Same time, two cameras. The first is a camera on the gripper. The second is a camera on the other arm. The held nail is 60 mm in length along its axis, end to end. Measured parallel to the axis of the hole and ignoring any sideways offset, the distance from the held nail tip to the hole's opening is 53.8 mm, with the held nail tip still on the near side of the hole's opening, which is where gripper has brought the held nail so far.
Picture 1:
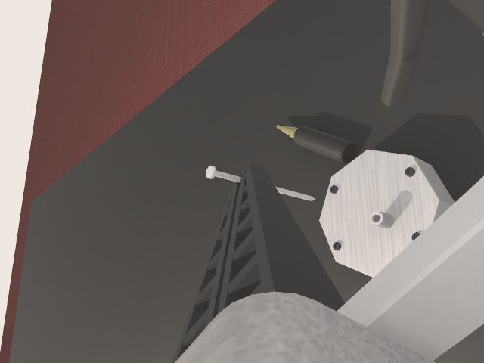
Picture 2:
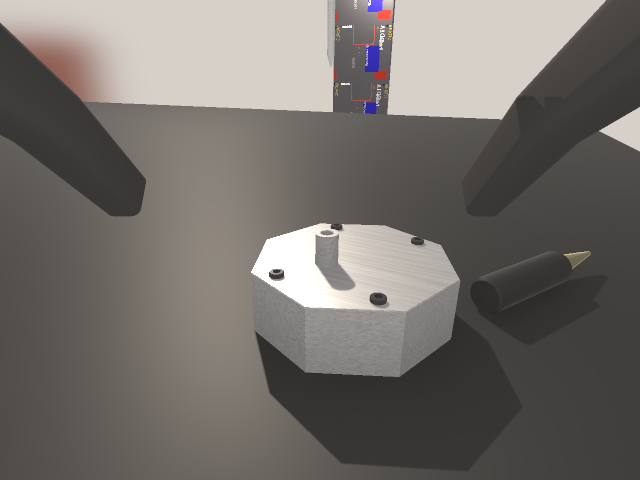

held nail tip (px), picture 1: (315, 199)
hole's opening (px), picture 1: (375, 218)
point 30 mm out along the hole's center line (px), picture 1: (344, 209)
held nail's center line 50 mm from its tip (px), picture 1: (232, 177)
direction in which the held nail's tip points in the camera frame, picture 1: [0.73, 0.19, 0.65]
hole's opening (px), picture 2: (327, 232)
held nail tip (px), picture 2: (330, 67)
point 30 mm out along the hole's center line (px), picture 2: (328, 147)
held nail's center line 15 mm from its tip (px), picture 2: (331, 9)
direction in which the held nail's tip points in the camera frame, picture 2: [0.00, 0.92, 0.38]
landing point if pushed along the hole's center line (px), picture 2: (327, 233)
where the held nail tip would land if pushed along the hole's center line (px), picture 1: (377, 216)
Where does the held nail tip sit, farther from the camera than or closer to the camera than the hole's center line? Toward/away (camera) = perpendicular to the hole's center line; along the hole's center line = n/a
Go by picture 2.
closer
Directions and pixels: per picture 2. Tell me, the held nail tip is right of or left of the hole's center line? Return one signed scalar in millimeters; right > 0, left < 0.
0.3
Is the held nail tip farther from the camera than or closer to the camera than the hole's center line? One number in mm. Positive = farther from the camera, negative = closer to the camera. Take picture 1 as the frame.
-0.5
